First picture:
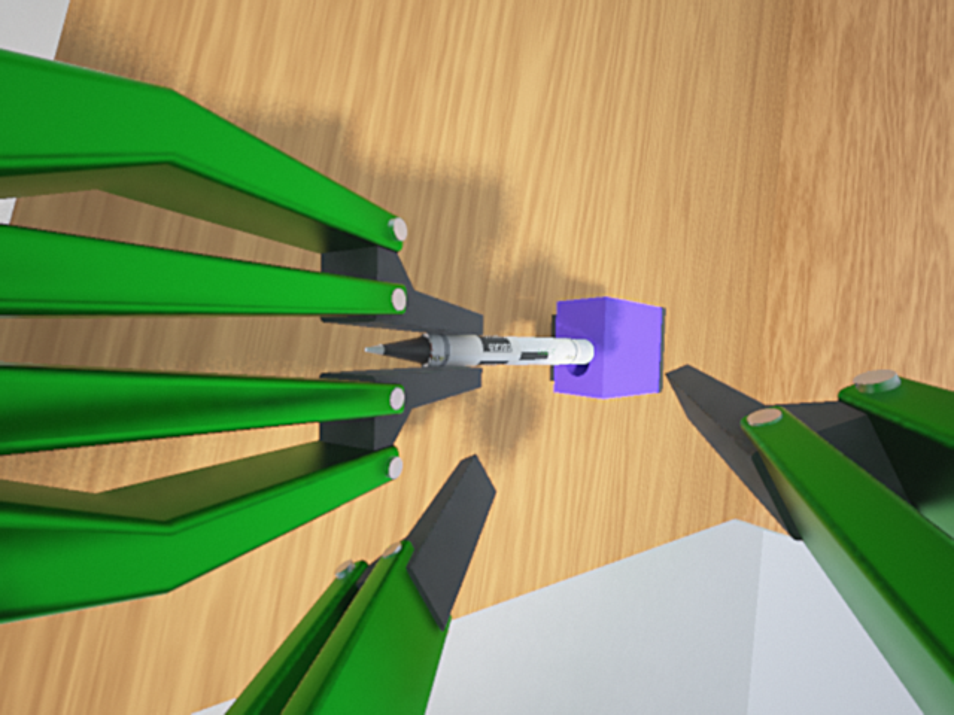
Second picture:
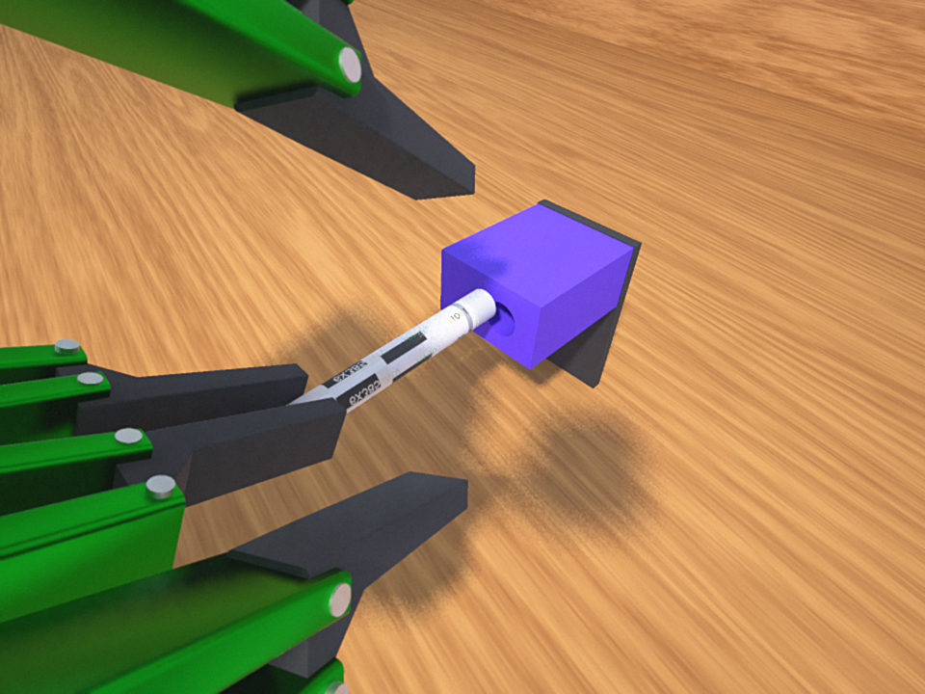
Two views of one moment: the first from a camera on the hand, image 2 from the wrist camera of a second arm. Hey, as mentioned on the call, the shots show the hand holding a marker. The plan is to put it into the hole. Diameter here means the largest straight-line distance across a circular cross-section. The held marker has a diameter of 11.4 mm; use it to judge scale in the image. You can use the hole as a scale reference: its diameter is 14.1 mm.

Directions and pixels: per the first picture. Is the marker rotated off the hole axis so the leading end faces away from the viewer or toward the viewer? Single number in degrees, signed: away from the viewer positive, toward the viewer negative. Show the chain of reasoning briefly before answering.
If it were straight, the marker would be seen about 34° from end-on
It's seen about 36° from end-on
Its tail end leans 36 - 34 = 2° away from the viewer, so its leading end points toward the viewer
Final answer: -2
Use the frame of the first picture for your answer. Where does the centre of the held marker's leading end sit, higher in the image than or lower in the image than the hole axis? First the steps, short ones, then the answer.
Leading end at (584, 351), hole at (577, 362)
Gap along the axis ≈ 2.3 mm
Pushed straight in, it lands at (587, 351)
Its miss has a component of 11.2 px toward the top of the picture
Scale that way ≈ 2.01 px/mm
Offset = 11.2 / 2.01 = 5.6 mm
Final answer: higher
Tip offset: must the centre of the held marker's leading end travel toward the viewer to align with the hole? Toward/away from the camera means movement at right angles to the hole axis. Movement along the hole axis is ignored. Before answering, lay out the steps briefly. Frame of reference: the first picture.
The first picture: leading end at (584, 351), hole at (577, 362)
The second picture: leading end at (485, 302), hole at (500, 319)
Let g be the gap along the axis, d the offset away from the first picture's camera, and s the offset downward in the first picture
s ≈ -5.6 mm
In the first picture it looks -3.5 mm out along the axis: 0.57 g + 0.82 d + 0.02 s = -3.5
In the second picture it looks 1.2 mm out along the axis: 0.79 g + 0.48 d - 0.39 s = 1.2
Solving: g = 2.2 mm, d = -5.7 mm
Final answer: no
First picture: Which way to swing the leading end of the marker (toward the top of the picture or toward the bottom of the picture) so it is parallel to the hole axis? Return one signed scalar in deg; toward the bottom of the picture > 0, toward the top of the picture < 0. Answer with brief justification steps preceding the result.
Leading end at (584, 351)
50 mm back along its center line: (508, 350)
If it were straight, that would be at (511, 349)
The difference has a component of 1.5 px toward the bottom of the picture
At about 2.5 px/mm, that's 1.5 / 2.5 = 0.6 mm
Its tail end leans asin(0.6 / 50) = 1° that way, so its leading end points toward the top of the picture
Final answer: 1
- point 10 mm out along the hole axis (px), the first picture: (564, 362)
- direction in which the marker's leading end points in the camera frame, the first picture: [0.79, -0.01, 0.61]
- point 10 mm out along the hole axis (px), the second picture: (481, 330)
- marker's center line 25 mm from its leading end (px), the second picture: (435, 334)
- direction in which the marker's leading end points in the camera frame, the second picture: [0.70, -0.48, 0.53]
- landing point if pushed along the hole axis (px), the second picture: (490, 299)
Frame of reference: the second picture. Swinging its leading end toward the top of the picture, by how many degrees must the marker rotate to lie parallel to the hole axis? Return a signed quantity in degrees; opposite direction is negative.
-2
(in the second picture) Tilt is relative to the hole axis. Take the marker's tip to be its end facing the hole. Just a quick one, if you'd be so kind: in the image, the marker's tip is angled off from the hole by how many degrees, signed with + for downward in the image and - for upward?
-2°
